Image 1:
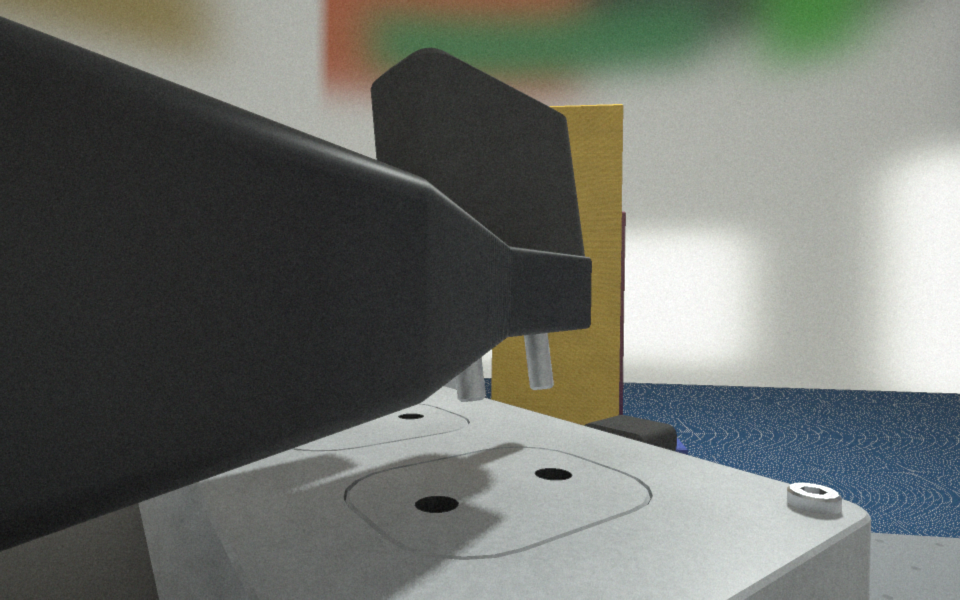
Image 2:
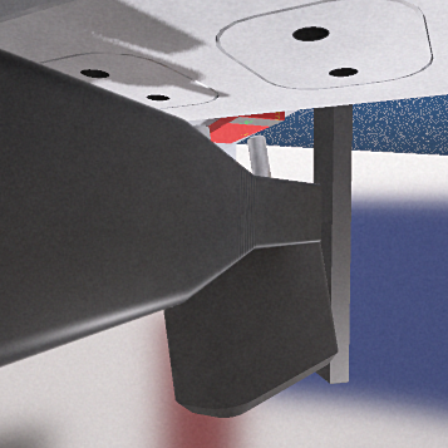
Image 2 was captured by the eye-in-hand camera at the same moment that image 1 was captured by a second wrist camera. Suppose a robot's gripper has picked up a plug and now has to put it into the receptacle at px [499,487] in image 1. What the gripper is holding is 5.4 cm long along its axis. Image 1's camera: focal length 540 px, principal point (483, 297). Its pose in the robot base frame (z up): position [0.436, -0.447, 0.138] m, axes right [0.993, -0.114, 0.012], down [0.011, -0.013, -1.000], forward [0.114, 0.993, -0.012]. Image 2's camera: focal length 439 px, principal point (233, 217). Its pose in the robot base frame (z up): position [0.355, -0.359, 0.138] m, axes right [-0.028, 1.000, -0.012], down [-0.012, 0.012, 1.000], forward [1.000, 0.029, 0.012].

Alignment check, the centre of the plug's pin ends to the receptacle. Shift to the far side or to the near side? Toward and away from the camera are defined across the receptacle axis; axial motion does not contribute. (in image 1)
Near side

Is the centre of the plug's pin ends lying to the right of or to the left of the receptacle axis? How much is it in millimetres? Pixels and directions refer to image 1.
1.3 mm right

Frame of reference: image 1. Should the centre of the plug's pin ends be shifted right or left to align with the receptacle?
Left

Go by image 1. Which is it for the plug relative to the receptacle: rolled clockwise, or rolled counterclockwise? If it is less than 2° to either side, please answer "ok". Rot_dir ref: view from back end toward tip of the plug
Counterclockwise

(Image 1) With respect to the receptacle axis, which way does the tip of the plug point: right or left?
Right

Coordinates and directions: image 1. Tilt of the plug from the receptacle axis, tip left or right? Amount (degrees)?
7° right

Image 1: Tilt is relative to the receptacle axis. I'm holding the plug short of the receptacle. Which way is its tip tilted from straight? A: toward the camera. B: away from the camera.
A

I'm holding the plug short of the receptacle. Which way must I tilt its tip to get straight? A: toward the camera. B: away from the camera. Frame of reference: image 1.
B
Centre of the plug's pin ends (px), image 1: (509, 394)
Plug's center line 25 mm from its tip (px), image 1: (493, 250)
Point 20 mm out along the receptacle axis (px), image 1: (501, 334)
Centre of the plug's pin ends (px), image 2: (229, 132)
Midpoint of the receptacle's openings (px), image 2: (129, 87)
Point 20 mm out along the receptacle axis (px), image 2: (128, 184)
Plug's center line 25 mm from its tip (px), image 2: (246, 246)
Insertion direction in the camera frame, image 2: [0.01, -1.00, -0.01]
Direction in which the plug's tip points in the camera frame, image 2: [-0.15, -0.99, 0.09]
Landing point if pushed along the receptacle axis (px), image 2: (229, 95)
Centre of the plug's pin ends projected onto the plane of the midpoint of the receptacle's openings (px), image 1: (509, 442)
